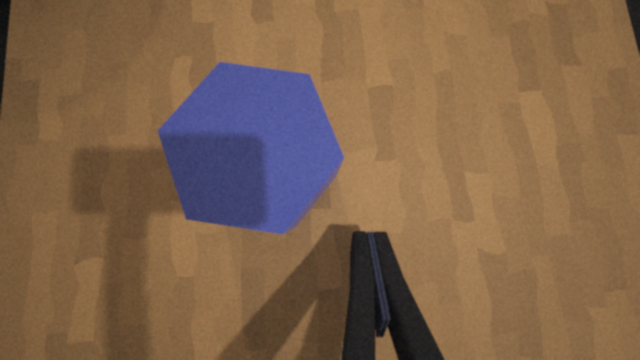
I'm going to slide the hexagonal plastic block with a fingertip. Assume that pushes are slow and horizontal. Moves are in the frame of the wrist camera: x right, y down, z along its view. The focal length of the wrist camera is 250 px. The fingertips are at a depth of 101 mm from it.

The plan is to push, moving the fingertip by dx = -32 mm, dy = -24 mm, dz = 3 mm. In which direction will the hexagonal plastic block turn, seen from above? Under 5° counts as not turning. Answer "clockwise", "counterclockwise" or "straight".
straight

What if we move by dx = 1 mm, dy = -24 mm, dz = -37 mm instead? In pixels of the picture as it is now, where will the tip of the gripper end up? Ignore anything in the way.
(400, 183)
